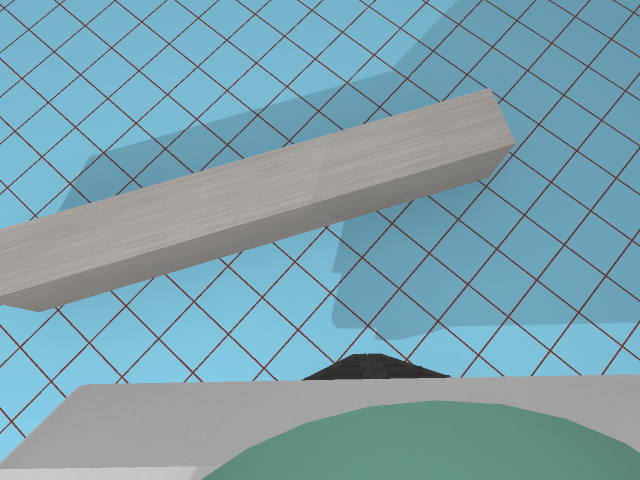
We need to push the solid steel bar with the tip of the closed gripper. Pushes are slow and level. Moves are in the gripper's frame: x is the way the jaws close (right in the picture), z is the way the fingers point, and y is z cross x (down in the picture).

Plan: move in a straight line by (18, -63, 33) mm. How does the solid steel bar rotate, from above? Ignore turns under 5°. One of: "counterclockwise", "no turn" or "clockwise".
counterclockwise
